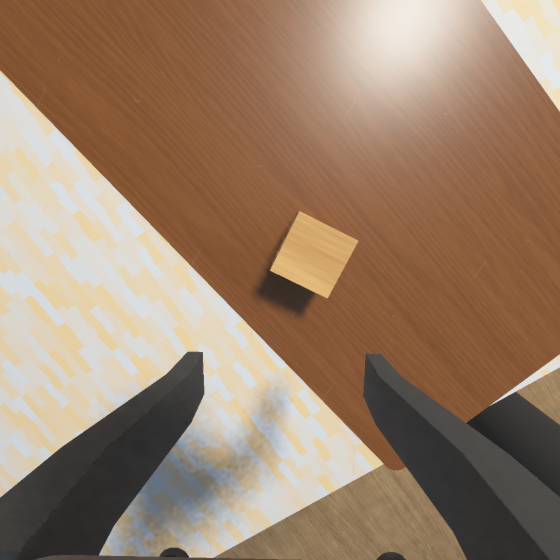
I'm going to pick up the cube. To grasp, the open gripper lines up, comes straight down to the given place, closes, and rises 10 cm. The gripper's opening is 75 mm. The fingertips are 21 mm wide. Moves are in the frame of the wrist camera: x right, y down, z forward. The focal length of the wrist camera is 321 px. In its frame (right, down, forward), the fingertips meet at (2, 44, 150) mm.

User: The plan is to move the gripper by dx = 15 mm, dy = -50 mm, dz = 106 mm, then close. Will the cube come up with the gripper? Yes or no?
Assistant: Yes

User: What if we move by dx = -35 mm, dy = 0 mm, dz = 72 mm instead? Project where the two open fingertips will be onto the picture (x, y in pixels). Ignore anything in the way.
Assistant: (178, 343) and (286, 344)

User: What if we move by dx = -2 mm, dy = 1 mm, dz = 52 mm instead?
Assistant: (220, 350) and (339, 352)

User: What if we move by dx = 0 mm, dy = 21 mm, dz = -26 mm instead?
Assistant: (187, 448) and (382, 451)

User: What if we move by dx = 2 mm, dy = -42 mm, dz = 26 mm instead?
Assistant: (218, 283) and (355, 284)

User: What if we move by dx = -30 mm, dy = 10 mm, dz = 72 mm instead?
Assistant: (185, 358) and (293, 359)

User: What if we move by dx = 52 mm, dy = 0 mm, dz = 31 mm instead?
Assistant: (307, 357) and (441, 358)

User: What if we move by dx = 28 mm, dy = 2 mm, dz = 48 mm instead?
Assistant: (267, 354) and (390, 355)

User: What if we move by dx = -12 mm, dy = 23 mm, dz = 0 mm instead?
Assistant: (178, 422) and (339, 424)
